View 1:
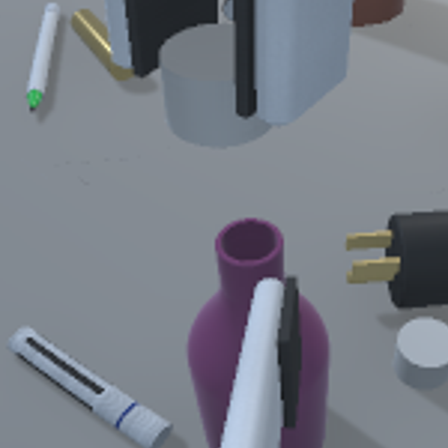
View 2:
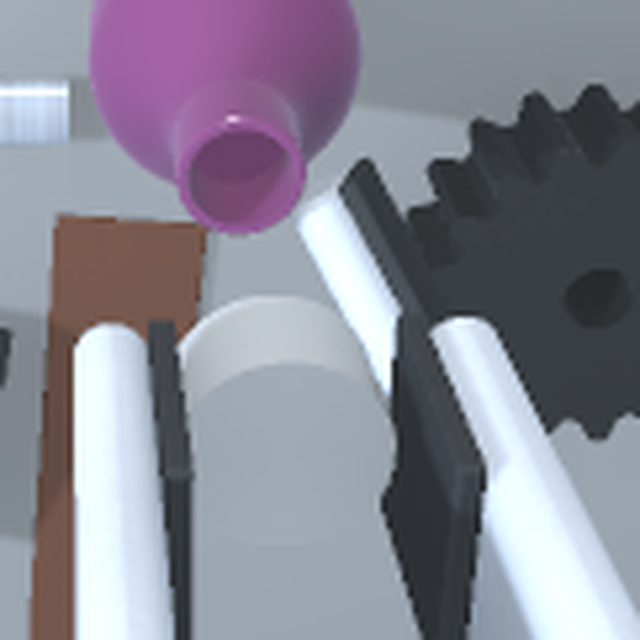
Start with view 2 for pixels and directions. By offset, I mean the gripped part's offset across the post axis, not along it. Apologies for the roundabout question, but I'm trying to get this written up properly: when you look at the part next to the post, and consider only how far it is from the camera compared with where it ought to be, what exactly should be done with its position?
Move it closer to the camera

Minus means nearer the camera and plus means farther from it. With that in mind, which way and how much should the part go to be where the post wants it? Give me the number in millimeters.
-6 mm

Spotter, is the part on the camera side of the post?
No
